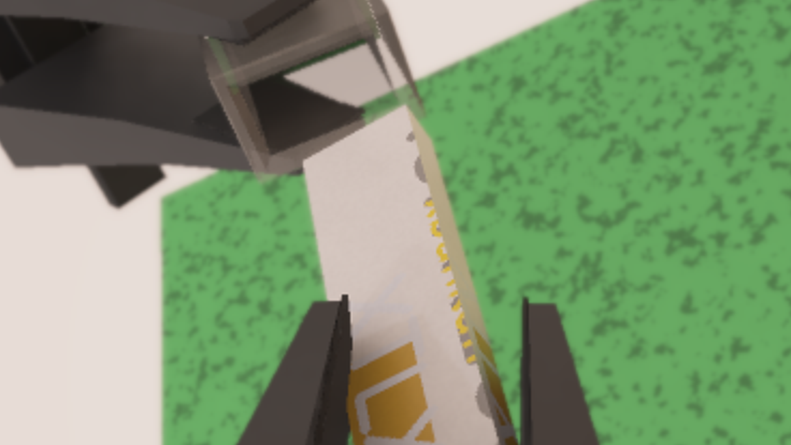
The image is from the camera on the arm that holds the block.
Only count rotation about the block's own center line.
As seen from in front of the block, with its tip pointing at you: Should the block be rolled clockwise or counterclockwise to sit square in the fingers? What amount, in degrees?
counterclockwise, 26 degrees
